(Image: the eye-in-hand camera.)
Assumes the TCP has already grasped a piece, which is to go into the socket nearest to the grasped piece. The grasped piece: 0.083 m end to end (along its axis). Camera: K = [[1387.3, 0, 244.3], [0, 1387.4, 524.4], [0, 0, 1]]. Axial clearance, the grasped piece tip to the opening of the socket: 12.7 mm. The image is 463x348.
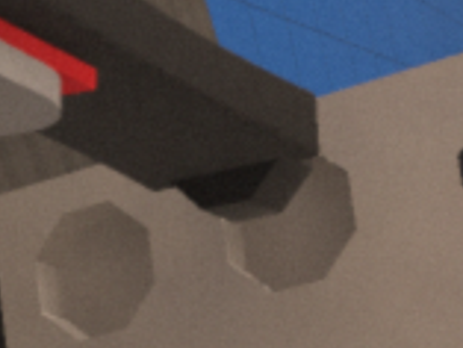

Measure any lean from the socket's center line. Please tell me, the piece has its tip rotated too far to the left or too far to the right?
Too far to the right.
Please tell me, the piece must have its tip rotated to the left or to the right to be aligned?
To the left.
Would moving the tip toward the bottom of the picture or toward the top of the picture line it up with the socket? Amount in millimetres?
Down, 6.5 mm
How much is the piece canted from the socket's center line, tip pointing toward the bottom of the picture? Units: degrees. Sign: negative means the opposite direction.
-1
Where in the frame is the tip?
[255, 156]
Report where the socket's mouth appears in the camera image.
[286, 218]
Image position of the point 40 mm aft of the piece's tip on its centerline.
[111, 82]
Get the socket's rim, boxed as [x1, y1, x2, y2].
[221, 145, 355, 290]
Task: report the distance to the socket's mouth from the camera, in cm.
22.7 cm
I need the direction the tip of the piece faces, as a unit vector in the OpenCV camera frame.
[0.46, 0.00, 0.89]
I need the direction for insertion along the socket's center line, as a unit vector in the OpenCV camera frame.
[0.40, 0.03, 0.92]
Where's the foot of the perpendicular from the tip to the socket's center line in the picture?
[255, 199]
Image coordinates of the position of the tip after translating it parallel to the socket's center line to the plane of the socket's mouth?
[287, 178]
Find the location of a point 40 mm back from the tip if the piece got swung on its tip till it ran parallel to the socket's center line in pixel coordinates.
[130, 70]
